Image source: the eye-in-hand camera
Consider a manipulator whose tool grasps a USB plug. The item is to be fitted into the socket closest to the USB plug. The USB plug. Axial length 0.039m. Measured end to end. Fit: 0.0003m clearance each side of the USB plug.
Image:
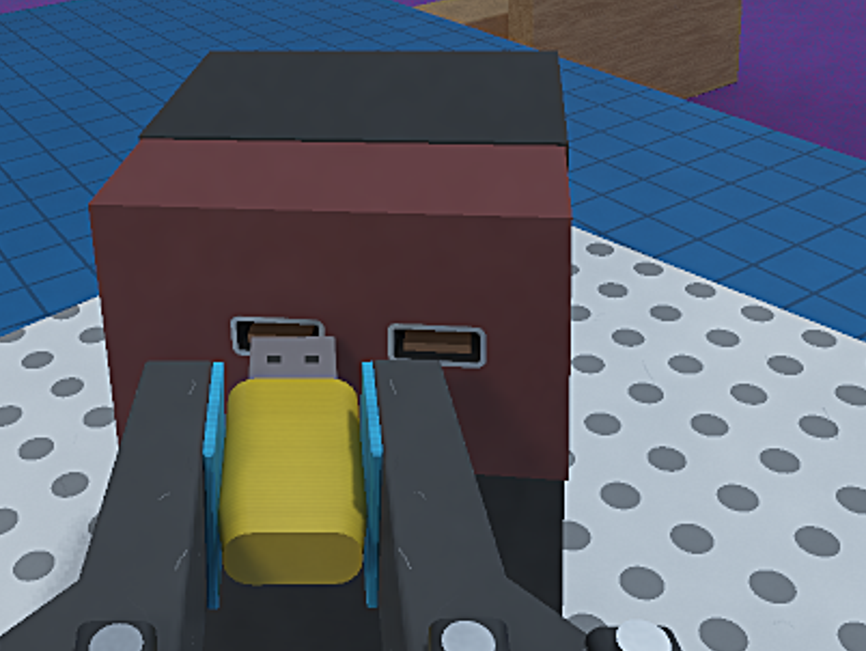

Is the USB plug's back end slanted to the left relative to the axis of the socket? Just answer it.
No
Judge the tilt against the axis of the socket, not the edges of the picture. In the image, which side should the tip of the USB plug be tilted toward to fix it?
Right
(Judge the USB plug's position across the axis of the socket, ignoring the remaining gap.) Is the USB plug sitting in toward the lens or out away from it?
in
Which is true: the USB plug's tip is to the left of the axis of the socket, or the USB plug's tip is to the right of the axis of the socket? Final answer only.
Right
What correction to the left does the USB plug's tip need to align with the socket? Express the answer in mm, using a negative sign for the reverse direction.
+3
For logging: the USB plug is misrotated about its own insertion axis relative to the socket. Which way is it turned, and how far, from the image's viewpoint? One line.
clockwise 4 degrees
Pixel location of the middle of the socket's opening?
(277, 337)
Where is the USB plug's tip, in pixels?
(292, 349)
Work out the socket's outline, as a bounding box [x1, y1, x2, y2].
[235, 320, 320, 354]
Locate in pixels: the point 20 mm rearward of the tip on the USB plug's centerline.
(292, 441)
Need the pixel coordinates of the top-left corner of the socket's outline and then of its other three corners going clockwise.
(235, 320), (318, 324), (320, 354), (238, 350)
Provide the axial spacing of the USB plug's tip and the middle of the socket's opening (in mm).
4
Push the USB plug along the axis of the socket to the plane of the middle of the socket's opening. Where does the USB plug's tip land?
(298, 332)
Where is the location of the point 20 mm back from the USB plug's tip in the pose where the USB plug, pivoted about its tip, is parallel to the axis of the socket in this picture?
(262, 438)
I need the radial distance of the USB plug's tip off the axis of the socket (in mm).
3
